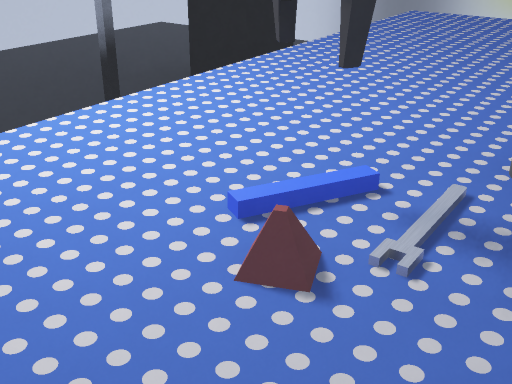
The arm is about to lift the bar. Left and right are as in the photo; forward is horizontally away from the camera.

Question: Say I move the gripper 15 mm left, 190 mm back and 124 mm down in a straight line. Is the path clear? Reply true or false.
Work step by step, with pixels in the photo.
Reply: Path of the gripper's tip: [314, 53] to [307, 333]
Height above the table: 130 mm to 6 mm
After 169 mm, a finger hits the pyramid at [271, 212].
Answer: false
